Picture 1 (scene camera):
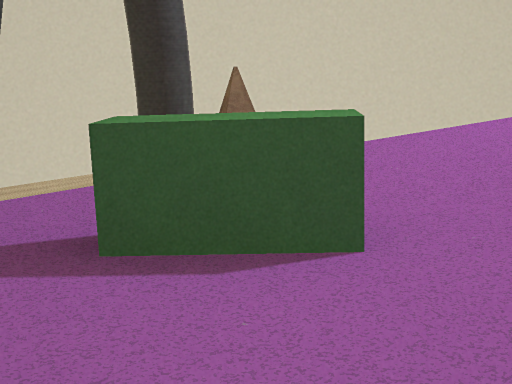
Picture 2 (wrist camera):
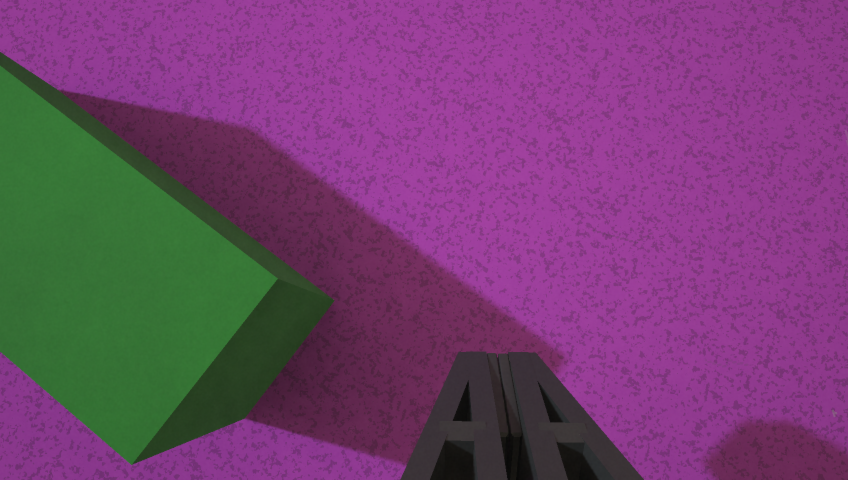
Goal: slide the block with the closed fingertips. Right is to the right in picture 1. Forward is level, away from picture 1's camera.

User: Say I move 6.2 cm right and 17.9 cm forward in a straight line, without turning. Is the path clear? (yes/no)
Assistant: yes
